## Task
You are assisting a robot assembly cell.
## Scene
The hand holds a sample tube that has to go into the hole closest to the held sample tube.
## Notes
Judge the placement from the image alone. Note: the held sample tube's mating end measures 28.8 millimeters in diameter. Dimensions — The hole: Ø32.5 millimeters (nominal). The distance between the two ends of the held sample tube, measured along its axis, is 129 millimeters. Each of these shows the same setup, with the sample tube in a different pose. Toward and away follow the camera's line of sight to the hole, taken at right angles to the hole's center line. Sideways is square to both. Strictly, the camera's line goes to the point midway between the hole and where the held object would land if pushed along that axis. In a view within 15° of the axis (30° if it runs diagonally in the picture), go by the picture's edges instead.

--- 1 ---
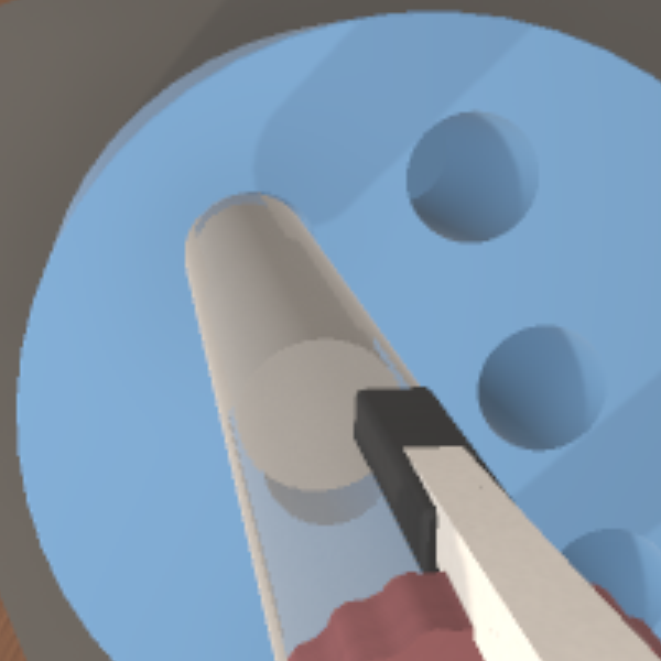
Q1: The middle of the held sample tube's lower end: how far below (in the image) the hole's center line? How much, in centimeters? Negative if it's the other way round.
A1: -0.4
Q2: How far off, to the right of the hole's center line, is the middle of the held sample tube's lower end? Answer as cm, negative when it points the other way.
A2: -0.4
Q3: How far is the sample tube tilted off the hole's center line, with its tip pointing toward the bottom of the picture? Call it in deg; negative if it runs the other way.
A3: -6
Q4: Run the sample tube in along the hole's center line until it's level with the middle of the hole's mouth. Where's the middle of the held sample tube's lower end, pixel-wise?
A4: [238, 240]

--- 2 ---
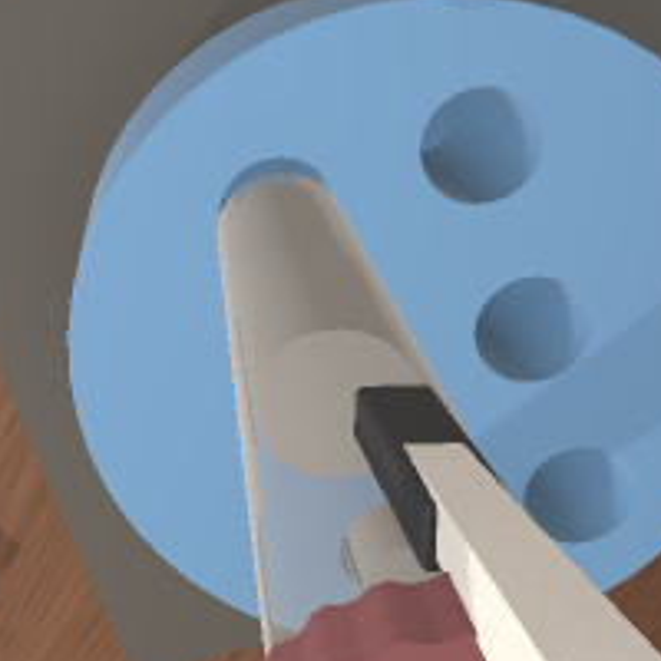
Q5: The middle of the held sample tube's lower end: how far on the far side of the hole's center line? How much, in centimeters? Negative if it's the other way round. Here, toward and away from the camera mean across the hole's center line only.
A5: -1.0
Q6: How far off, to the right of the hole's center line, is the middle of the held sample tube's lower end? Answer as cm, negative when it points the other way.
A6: -0.2
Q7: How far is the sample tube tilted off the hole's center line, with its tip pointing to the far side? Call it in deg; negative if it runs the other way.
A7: 0
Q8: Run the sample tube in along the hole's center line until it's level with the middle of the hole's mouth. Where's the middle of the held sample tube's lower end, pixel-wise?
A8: [258, 185]

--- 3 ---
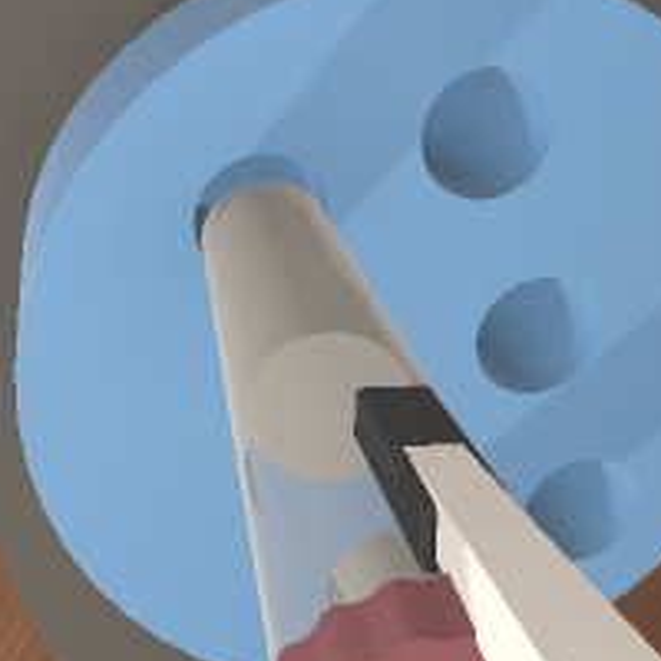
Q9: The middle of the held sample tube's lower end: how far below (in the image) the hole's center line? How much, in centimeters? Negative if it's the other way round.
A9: +0.2
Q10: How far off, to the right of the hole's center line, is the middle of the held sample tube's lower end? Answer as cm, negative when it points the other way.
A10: -0.1
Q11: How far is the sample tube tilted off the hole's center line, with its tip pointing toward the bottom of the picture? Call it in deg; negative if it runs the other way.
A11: +1
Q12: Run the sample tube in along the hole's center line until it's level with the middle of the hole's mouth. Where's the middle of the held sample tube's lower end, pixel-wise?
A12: [258, 230]

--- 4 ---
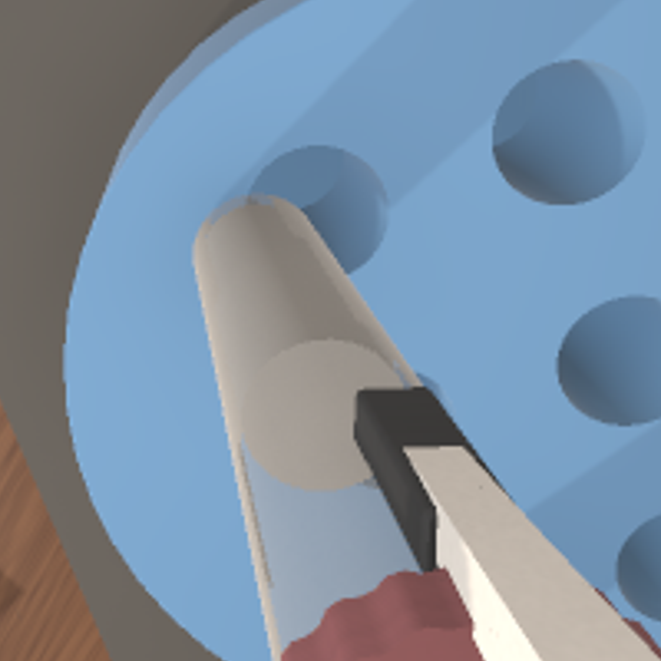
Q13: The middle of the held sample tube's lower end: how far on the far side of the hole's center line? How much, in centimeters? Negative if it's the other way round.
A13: +0.4
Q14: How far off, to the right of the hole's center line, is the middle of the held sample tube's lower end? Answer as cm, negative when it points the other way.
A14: -1.6
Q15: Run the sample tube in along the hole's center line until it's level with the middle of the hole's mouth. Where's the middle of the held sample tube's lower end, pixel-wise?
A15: [254, 251]

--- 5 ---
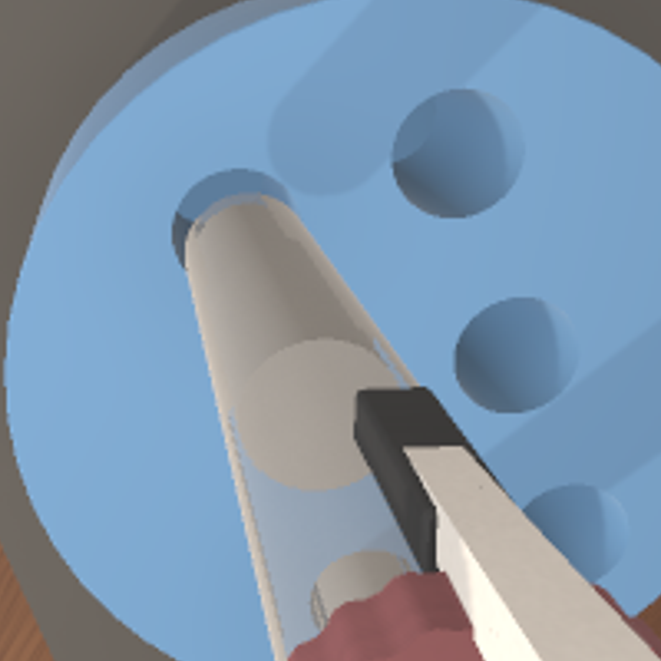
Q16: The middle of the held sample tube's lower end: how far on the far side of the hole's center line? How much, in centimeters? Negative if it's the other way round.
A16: 0.0
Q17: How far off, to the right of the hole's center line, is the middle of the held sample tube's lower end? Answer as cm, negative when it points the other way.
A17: 0.0
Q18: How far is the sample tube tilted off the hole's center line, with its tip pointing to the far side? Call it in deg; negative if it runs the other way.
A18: 0
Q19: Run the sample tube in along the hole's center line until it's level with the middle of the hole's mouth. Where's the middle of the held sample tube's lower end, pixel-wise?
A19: [237, 232]

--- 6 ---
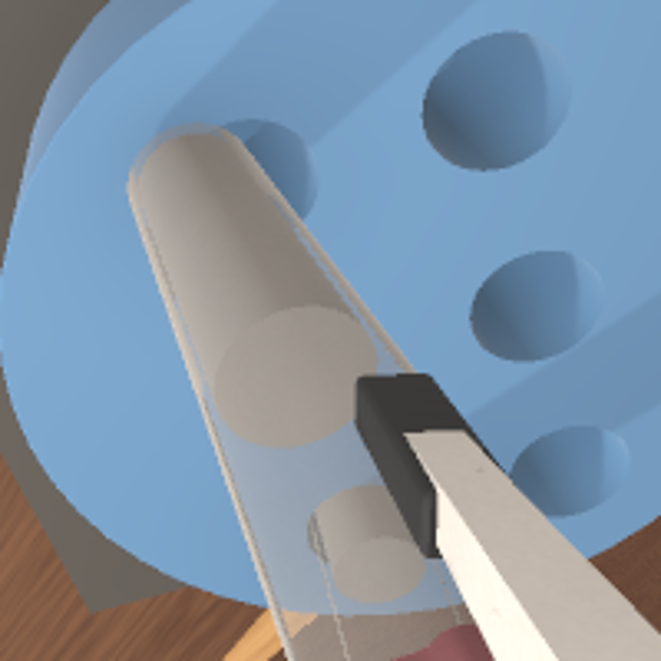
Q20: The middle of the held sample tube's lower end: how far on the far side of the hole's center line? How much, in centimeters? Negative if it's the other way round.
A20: -0.6
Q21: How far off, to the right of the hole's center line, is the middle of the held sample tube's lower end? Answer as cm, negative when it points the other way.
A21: -1.2
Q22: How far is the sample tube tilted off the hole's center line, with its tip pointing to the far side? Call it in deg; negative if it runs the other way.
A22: 0
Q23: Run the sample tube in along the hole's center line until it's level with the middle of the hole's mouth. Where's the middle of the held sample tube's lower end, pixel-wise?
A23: [189, 178]

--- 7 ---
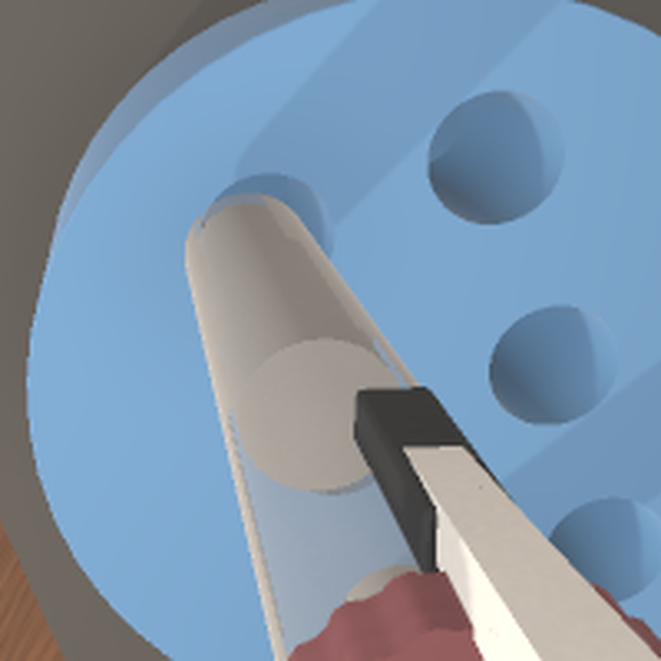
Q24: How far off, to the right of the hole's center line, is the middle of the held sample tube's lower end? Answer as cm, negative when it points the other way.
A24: -0.6
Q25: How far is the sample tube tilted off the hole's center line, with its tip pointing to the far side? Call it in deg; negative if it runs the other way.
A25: 0
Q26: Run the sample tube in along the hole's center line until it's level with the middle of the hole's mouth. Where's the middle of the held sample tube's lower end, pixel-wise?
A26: [240, 240]

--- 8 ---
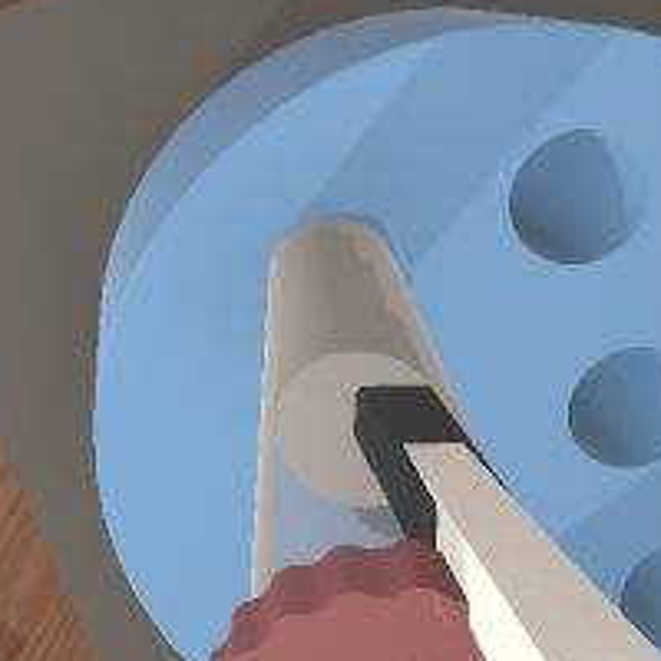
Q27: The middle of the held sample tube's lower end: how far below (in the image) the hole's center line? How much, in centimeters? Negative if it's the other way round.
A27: -0.2
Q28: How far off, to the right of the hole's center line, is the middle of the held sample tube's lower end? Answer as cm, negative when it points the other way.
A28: -0.4
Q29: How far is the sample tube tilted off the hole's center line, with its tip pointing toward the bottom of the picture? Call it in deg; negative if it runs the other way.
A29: +3
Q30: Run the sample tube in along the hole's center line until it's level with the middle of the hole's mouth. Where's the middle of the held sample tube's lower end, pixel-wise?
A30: [328, 271]
